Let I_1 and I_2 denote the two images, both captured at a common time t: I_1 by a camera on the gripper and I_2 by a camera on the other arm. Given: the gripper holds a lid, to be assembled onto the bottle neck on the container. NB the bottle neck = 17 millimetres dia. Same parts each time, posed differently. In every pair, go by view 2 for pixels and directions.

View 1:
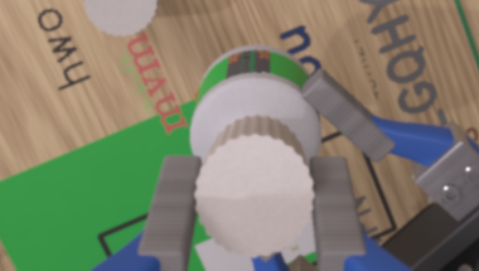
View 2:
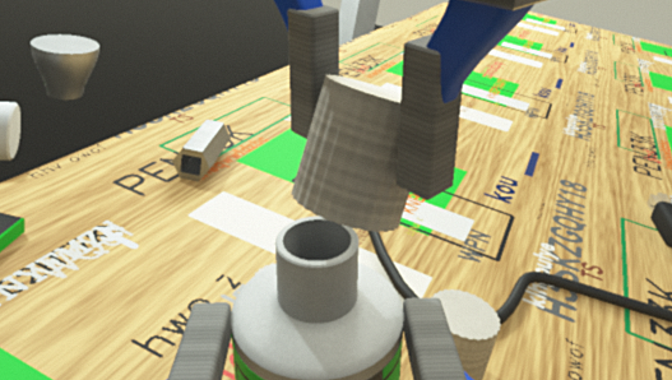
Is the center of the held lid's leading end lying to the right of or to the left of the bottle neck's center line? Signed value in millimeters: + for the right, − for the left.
5.8
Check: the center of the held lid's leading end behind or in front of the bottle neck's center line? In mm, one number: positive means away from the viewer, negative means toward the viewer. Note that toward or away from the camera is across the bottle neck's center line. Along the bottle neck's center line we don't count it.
4.6
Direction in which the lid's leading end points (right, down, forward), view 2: [-0.28, 0.95, 0.12]

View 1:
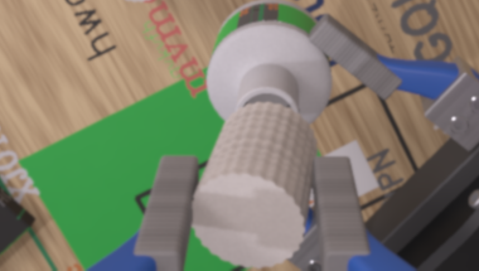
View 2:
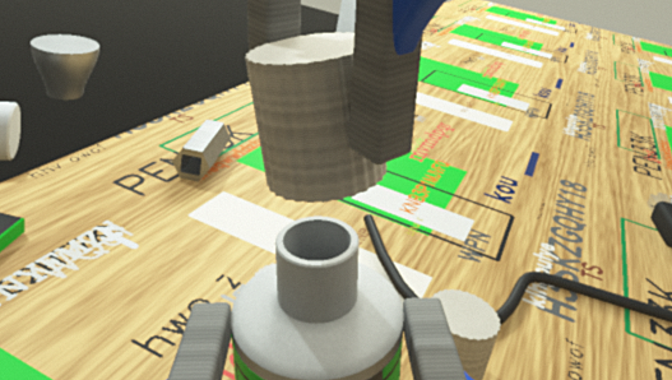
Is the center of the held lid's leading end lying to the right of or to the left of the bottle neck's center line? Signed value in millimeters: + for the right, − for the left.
2.0
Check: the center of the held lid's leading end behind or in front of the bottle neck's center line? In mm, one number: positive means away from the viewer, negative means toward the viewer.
0.3
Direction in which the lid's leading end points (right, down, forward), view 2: [0.12, 0.94, 0.31]

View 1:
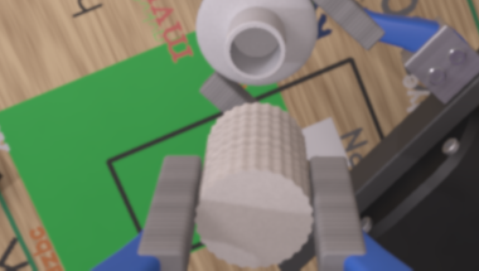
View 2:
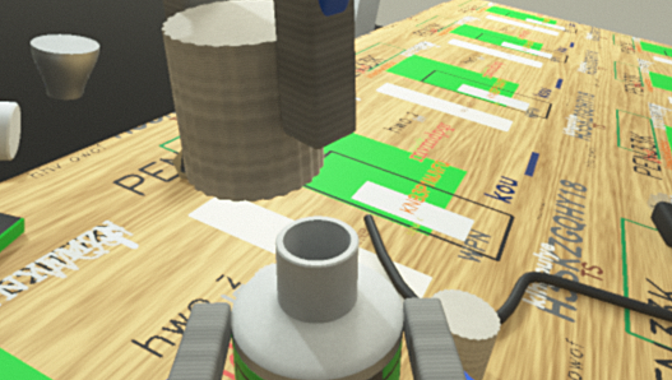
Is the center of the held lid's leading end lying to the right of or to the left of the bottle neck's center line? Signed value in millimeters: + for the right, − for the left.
-10.8
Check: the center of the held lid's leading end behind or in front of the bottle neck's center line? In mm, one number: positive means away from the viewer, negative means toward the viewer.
-9.9
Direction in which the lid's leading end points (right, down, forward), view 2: [0.03, 0.90, 0.43]

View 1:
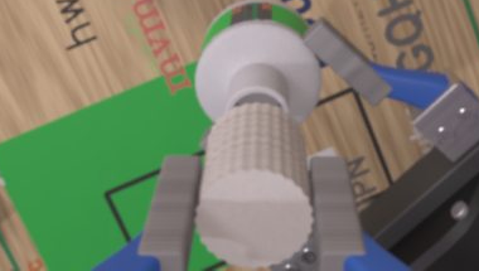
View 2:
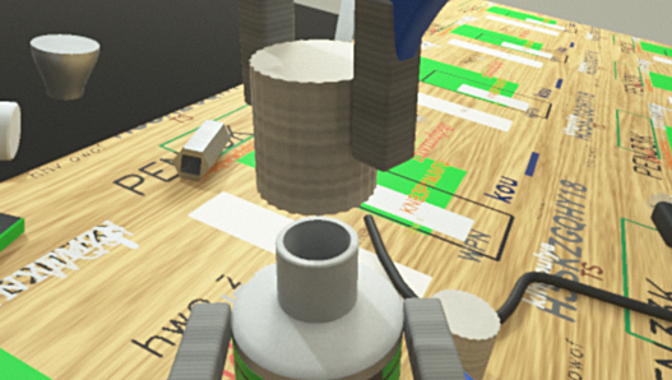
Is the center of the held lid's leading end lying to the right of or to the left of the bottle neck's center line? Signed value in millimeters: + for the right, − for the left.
0.0
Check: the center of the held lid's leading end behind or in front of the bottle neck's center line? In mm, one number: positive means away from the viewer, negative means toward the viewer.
0.0
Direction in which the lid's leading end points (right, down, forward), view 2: [-0.01, 0.92, 0.39]
